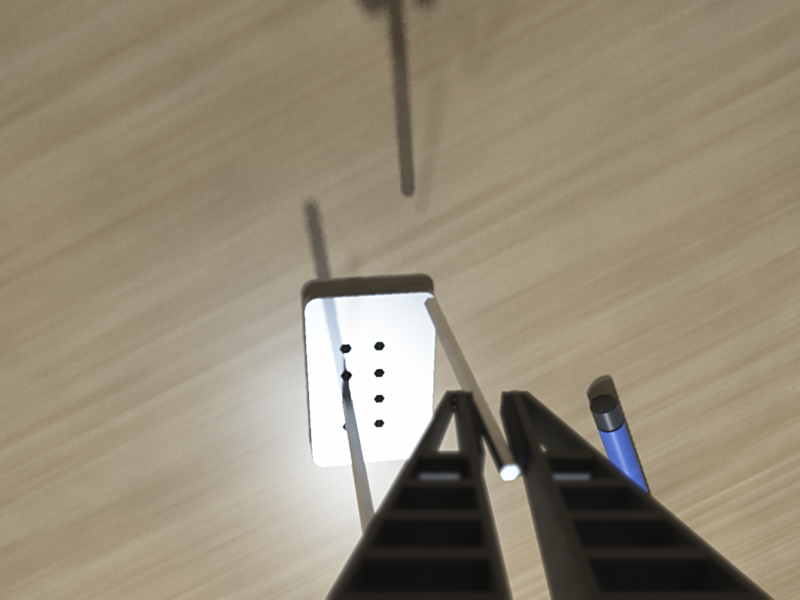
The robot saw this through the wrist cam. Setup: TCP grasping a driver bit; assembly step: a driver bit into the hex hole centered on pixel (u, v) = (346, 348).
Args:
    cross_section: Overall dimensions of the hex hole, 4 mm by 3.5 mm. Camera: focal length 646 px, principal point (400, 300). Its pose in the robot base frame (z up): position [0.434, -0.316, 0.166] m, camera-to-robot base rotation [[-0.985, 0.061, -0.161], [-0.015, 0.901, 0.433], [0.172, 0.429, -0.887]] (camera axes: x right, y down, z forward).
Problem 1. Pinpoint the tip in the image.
(430, 302)
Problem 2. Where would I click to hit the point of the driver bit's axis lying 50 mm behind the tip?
(487, 426)
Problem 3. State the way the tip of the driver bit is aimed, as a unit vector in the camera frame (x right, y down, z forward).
[-0.17, -0.45, 0.88]
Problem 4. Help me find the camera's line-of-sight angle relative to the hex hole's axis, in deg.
30 degrees
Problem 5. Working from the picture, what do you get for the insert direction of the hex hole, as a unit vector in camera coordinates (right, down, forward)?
[-0.17, -0.43, 0.89]
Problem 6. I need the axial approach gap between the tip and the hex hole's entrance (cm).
1.86 cm
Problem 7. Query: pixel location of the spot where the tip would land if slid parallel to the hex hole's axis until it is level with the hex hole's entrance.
(416, 273)
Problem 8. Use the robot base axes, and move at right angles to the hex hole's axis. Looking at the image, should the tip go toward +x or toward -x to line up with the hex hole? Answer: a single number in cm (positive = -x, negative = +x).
-2.00
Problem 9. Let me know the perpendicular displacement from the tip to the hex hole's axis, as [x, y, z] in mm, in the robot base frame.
[20.0, 22.3, 0.0]
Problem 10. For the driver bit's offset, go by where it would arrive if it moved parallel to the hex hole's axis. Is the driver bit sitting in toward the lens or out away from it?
in
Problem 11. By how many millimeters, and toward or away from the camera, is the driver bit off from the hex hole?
15.9 mm toward the camera.
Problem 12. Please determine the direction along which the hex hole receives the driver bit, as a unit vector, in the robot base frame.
[0.00, 0.00, -1.00]
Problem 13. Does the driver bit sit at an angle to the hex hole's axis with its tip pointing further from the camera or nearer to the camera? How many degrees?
Nearer, 1 degree
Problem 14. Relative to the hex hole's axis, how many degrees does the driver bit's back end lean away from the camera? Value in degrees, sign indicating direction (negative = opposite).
1
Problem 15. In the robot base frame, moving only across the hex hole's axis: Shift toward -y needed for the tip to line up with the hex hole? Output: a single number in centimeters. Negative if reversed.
-2.23
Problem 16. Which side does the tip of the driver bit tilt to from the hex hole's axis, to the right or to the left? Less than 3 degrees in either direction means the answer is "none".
none
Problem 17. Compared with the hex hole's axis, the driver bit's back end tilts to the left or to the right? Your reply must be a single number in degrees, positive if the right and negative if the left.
0
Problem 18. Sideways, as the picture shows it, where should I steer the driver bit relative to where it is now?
Further left
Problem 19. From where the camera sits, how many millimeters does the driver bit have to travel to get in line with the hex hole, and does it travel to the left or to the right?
25.4 mm, to the left
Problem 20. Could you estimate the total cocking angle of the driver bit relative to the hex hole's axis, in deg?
1 degree
